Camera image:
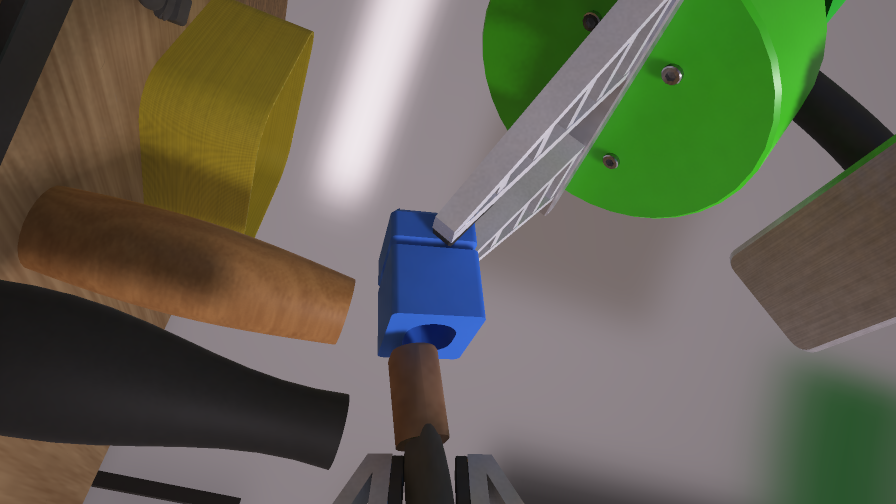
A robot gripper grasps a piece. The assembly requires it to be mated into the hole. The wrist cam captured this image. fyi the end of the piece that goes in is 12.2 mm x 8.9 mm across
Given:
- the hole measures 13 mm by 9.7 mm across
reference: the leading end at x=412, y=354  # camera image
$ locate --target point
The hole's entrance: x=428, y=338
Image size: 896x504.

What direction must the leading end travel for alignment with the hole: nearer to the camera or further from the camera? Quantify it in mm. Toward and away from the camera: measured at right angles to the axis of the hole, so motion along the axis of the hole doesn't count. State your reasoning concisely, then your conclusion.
Leading end at x=412, y=354, hole at x=428, y=338
Gap along the axis ≈ 2.5 mm
Pushed straight in, it lands at x=411, y=341
Its miss has a component of 2.7 px further from the camera
Scale that way ≈ 2.06 px/mm
Offset = 2.7 / 2.06 = 1.3 mm
So: 1.3 mm nearer

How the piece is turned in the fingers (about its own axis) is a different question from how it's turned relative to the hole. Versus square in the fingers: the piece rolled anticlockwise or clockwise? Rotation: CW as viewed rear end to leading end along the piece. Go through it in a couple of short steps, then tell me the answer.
Across its leading end, its midline runs from x=390, y=355 to x=433, y=353
Square in the fingers, that would run from x=390, y=357 to x=434, y=351
So it's rolled about 12° clockwise
So: clockwise

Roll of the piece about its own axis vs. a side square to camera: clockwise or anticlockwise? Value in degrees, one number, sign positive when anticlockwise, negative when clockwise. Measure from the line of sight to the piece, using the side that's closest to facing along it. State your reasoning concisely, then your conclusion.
Across its leading end, its midline runs from x=390, y=355 to x=433, y=353
Square to the camera, that would run from x=390, y=357 to x=434, y=351
So it's rolled about 13° clockwise
So: -13

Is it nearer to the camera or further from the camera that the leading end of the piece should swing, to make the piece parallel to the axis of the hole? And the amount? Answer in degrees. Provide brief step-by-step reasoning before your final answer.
Leading end at x=412, y=354
20 mm back along its center line: x=424, y=465
If it were straight, that would be at x=415, y=466
The difference has a component of 0.5 px further from the camera
At about 1.16 px/mm, that's 0.5 / 1.16 = 0.4 mm
Its rear end leans asin(0.4 / 20) = 1° that way, so its leading end points nearer to the camera
So: 1 deg further

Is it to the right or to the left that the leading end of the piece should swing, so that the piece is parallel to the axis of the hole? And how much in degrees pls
5 deg right

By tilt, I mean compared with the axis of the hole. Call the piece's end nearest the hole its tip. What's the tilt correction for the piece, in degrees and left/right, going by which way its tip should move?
5° right

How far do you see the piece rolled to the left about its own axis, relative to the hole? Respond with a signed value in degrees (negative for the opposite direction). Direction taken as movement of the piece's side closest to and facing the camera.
0

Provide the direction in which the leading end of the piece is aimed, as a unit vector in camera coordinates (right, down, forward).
[-0.14, -0.84, 0.53]

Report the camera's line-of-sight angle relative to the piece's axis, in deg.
70
